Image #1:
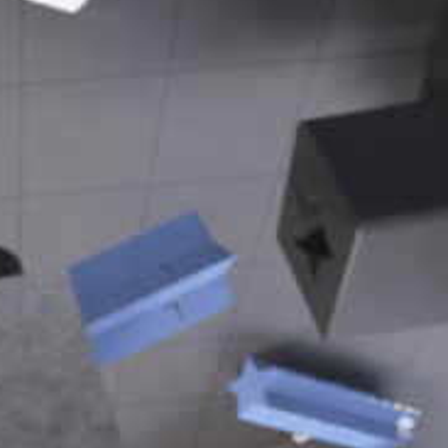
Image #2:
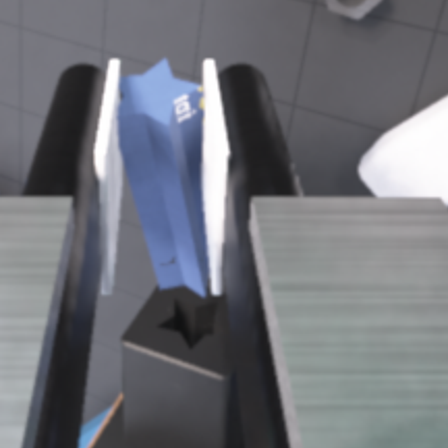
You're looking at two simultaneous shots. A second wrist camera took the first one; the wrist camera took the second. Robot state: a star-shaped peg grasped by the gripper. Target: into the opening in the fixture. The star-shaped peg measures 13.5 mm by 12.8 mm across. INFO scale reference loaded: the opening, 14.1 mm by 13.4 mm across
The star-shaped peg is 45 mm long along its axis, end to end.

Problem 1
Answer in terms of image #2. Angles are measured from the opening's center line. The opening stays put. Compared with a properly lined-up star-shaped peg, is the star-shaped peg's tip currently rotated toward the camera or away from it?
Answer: The tip is rotated 20° away from the camera.
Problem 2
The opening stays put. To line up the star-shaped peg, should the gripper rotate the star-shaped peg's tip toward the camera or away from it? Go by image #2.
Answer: Rotate the tip 20° toward the camera.
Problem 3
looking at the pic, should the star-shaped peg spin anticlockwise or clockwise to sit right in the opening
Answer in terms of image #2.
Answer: clockwise
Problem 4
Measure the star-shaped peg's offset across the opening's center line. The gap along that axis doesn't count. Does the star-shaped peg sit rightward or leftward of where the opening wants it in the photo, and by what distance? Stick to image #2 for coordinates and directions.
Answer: Leftward, 0.8 mm
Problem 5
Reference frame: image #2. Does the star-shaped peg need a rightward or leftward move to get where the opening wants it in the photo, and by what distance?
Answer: Rightward, 0.8 mm
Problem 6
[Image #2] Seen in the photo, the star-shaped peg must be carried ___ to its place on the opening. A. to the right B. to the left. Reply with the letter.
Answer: A
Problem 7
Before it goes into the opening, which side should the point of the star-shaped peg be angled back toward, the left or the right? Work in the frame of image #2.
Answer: It should be angled back toward the left.
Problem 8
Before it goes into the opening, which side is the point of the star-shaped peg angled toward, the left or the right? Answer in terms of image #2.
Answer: It's angled toward the right.
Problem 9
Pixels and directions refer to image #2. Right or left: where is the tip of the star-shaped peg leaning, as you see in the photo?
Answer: right
